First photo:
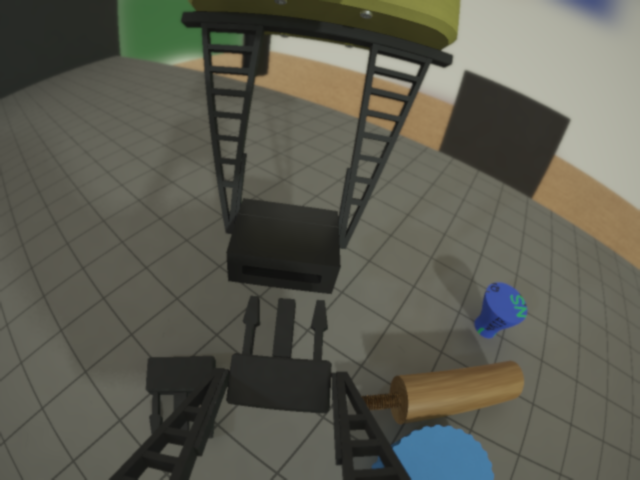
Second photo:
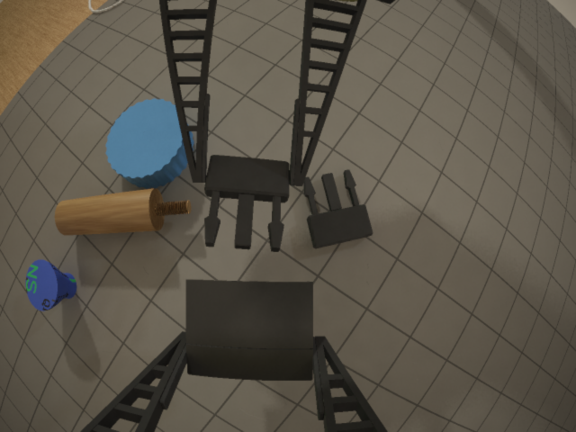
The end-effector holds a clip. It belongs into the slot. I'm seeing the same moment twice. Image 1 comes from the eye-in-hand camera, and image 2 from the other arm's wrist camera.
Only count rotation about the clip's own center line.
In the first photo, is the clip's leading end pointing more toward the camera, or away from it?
away

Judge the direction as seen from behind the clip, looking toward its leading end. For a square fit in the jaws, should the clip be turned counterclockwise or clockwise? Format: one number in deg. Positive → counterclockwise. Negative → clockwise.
-0.6
